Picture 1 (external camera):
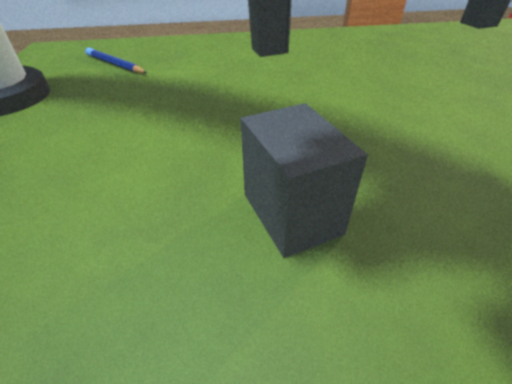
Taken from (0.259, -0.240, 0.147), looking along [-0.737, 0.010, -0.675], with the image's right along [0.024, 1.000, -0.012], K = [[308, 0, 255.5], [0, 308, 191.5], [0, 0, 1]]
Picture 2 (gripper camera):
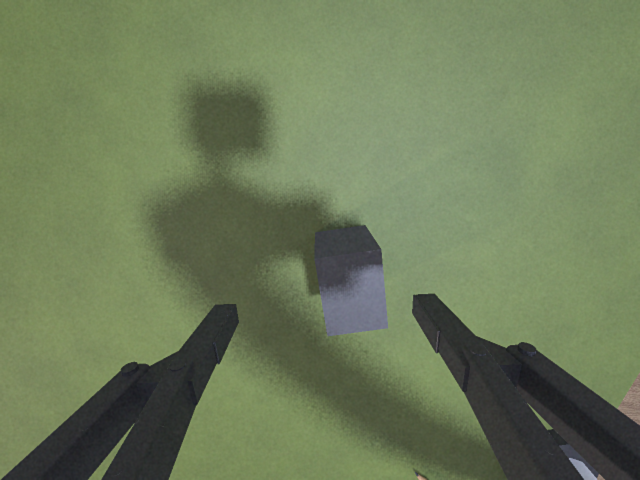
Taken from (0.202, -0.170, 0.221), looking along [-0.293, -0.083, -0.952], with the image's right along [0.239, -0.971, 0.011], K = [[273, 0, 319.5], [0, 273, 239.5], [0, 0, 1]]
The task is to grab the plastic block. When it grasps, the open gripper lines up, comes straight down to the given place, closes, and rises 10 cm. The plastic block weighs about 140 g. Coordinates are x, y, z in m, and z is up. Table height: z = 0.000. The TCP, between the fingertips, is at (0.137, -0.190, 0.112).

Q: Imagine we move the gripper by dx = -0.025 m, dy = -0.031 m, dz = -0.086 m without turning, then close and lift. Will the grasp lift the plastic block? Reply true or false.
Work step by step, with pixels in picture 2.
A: Open fingertips: (301, 286) and (401, 281)
Their height above the table: 0.026 m
Way in: clear.
The fingers overlap it by 0.034 m from their tips.
Width at the pads: 0.043 m
Once gripped, the pads press on it about 5° from head-on.
Weight: about 140 g
Center of mass: (348, 275), 0.009 m horizontally from the middle of where it's gripped
The pads can hold that.
Answer: true
